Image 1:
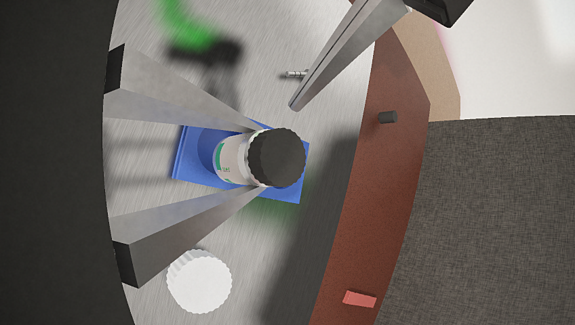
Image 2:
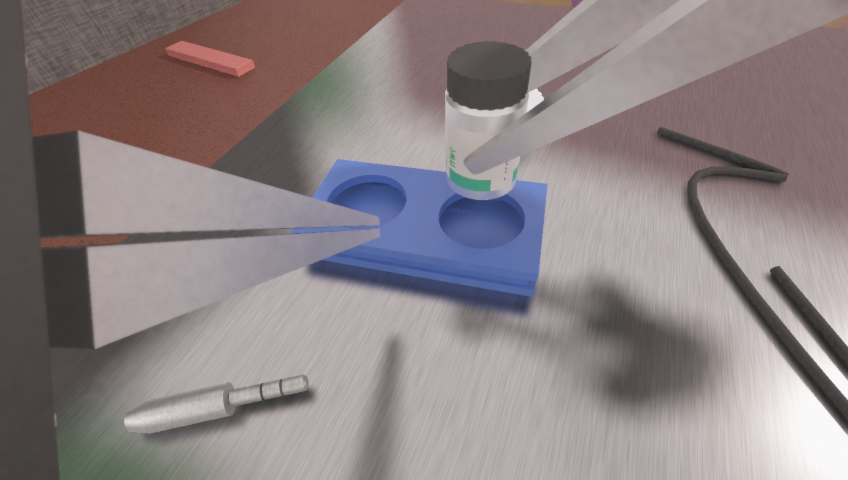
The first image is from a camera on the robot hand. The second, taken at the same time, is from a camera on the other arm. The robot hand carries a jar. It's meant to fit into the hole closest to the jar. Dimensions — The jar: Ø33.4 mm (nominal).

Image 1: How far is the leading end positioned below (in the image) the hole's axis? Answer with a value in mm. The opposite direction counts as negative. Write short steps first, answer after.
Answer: Leading end at [232, 159], hole at [222, 147]
Gap along the axis ≈ 15.7 mm
Pushed straight in, it lands at [222, 160]
Its miss has a component of 12.3 px toward the bottom of the picture
Scale that way ≈ 1.3 px/mm
Offset = 12.3 / 1.3 = 9.5 mm
So: 9.5
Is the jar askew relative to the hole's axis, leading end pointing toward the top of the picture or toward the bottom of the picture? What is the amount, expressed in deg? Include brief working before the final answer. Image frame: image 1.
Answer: Leading end at [232, 159]
50 mm back along its center line: [274, 157]
If it were straight, that would be at [275, 158]
The difference has a component of 1.2 px toward the top of the picture
At about 1.8 px/mm, that's 1.2 / 1.8 = 0.7 mm
Its rear end leans asin(0.7 / 50) = 1° that way, so its leading end points toward the bottom of the picture
So: Down, 1°
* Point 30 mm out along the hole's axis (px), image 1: [242, 145]
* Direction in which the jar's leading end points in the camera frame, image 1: [-0.66, 0.00, 0.75]
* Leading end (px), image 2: [481, 179]
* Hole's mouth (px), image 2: [481, 216]
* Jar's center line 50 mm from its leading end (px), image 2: [487, 80]
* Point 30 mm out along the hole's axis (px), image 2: [484, 167]
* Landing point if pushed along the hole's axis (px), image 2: [479, 203]
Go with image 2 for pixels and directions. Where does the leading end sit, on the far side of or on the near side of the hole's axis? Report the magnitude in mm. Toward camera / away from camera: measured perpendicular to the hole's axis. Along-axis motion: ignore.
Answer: Far side, 9.4 mm
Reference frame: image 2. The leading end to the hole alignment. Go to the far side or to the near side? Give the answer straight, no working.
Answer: Near side
